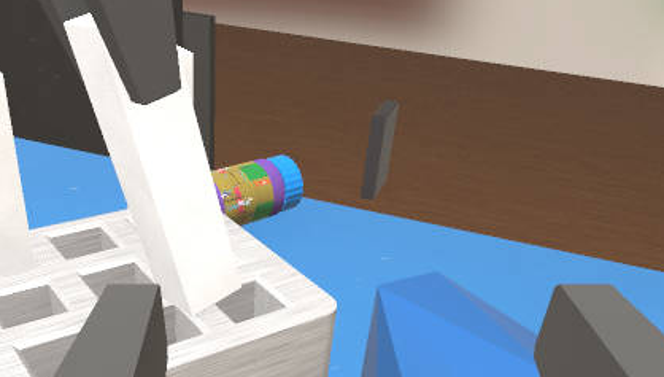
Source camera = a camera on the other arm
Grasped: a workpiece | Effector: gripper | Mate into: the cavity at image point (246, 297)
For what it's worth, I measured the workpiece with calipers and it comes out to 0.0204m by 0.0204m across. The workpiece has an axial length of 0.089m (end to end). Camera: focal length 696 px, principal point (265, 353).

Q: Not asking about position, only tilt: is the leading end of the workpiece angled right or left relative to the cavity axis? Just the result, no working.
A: Right
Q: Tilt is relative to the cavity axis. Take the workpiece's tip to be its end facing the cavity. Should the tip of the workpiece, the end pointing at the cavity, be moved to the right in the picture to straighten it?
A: No
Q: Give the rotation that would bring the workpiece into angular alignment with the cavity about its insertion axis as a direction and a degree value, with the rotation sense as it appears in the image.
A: clockwise 5.5 deg
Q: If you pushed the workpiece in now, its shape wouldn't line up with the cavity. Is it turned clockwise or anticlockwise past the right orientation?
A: It's turned anticlockwise past it.
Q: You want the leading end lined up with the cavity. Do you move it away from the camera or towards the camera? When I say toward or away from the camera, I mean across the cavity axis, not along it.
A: Away
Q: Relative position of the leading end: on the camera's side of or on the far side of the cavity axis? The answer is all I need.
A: Camera's side
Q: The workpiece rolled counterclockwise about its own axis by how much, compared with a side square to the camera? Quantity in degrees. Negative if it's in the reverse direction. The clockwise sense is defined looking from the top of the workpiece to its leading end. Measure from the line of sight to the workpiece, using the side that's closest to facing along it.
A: 25.6
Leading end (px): (200, 293)
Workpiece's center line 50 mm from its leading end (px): (156, 152)
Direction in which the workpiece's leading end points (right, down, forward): [0.21, 0.78, 0.59]
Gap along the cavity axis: 6 mm
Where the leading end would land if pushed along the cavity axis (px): (201, 308)
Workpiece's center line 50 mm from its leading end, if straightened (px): (200, 149)
